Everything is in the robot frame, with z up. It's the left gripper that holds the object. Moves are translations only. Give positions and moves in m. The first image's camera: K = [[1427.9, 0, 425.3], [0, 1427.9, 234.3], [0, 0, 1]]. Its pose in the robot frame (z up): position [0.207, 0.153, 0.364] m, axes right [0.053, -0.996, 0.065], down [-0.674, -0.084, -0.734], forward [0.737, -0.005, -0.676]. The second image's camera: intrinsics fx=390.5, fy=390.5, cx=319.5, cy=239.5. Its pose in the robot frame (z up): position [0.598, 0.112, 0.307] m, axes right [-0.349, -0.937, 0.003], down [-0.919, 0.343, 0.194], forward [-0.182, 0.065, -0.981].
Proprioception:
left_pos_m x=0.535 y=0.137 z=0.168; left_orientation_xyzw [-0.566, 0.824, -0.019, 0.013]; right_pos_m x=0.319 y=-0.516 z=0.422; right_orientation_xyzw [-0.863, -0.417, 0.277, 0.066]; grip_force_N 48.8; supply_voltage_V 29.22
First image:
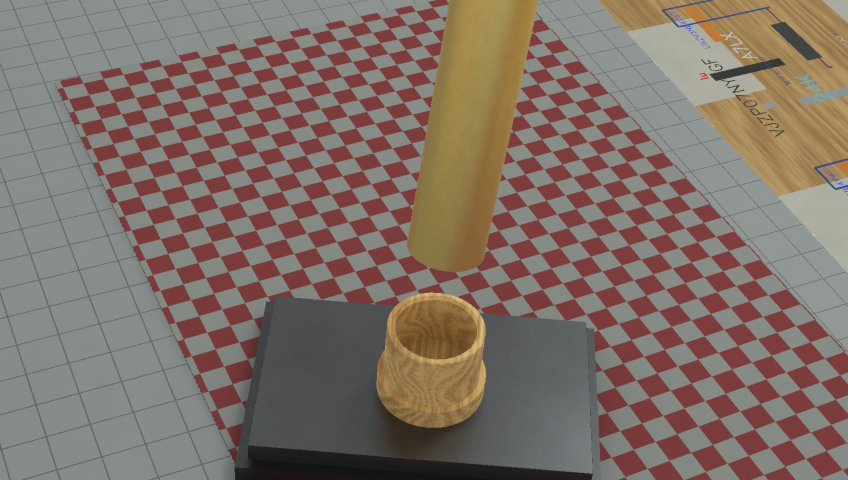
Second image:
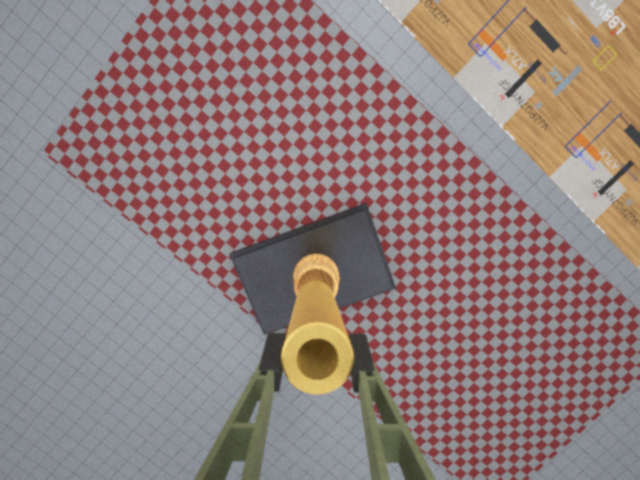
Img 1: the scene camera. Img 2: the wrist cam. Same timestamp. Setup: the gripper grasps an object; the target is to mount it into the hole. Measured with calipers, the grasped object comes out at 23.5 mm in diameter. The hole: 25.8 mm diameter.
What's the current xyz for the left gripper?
x=0.535 y=0.137 z=0.168
